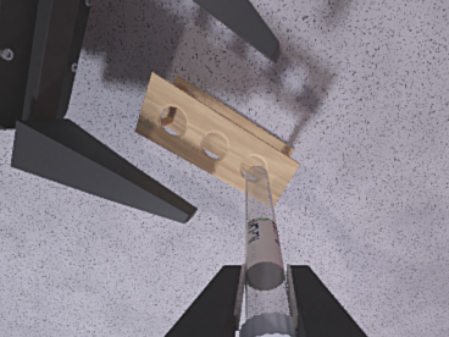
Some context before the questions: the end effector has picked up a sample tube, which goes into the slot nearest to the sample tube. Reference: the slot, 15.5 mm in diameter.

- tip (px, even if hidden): [256, 176]
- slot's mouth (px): [253, 168]
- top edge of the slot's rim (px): [253, 156]
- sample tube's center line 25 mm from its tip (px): [258, 198]
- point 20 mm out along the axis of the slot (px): [252, 177]
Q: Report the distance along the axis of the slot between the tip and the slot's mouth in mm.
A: Can't tell exactly from nearly end-on: roughly 17 to 37 mm. A side view would settle it.
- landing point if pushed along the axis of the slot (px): [258, 164]
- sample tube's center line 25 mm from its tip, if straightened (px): [254, 191]
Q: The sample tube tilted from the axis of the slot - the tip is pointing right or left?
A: left
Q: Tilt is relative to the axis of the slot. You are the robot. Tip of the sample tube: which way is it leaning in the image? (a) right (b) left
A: b
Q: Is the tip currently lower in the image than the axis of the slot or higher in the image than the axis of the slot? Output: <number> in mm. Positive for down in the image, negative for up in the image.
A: -2.8
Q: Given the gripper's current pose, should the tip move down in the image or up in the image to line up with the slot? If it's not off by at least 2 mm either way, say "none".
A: down
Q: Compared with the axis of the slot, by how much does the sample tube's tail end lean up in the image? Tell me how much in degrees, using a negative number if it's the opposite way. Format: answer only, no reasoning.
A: -8
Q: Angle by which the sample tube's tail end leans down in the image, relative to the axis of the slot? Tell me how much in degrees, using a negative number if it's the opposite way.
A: +8
